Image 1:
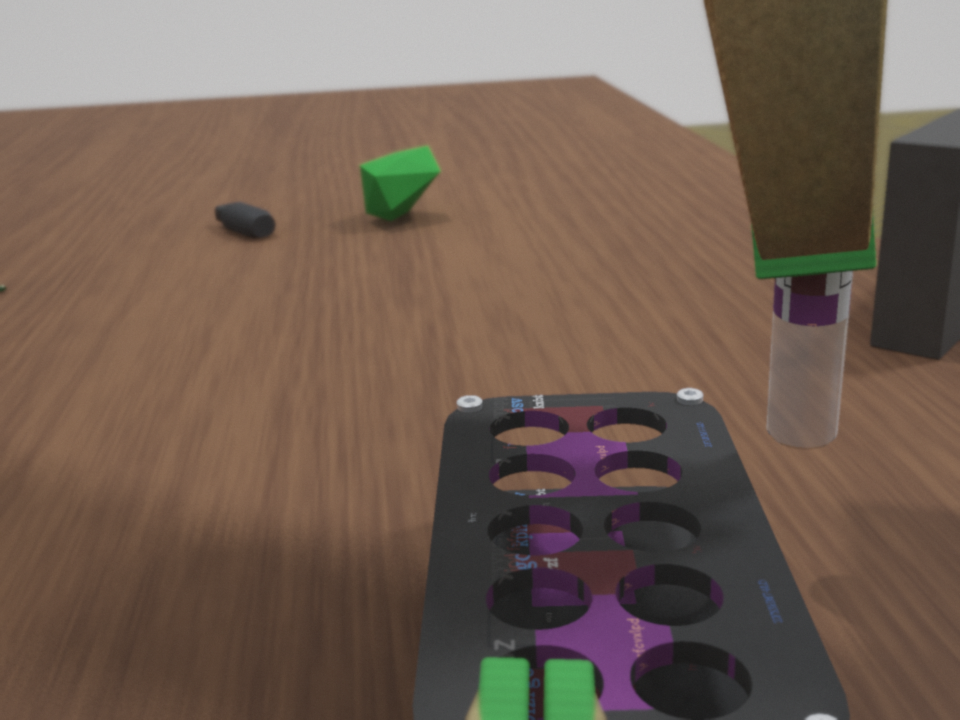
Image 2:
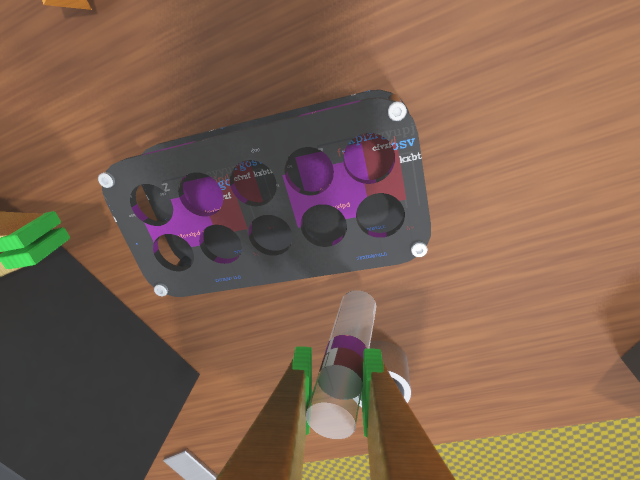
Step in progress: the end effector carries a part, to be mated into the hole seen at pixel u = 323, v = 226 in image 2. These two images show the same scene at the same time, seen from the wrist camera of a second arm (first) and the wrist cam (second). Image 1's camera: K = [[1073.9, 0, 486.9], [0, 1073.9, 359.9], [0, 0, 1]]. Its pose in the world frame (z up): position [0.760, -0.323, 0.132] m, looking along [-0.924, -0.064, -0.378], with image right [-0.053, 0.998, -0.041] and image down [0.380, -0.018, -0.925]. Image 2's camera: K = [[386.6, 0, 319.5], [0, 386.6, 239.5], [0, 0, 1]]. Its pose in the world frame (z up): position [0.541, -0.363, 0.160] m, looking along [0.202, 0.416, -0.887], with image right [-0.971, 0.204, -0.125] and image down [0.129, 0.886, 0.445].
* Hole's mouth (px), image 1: (638, 470)
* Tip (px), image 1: (801, 433)
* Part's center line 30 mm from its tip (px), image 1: (811, 299)
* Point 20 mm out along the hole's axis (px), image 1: (639, 378)
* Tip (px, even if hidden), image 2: (358, 303)
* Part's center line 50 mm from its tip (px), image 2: (334, 405)
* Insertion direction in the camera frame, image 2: [0.13, -0.45, 0.89]
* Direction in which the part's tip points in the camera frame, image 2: [0.23, -0.43, 0.87]
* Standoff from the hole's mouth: 3.8 mm
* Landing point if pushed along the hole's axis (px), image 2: (359, 298)
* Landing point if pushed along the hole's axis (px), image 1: (800, 449)
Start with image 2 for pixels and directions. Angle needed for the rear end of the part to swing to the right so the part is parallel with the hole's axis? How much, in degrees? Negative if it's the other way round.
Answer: 6.0
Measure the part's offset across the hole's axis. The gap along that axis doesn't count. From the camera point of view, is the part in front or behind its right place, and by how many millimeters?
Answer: Behind, 29.6 mm
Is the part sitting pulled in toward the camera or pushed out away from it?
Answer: Pushed out away from the camera, 29.6 mm.
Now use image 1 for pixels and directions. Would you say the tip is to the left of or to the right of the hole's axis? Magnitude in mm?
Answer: Right, 31.8 mm
